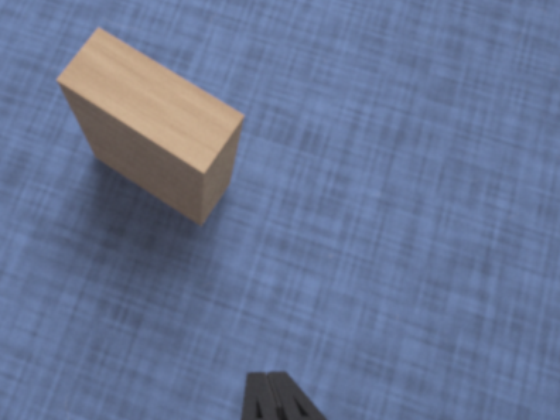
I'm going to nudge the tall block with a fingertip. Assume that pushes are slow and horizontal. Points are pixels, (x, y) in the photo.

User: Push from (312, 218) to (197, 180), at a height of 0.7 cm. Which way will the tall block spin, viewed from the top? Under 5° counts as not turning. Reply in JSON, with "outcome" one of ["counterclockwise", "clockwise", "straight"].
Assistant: {"outcome": "straight"}
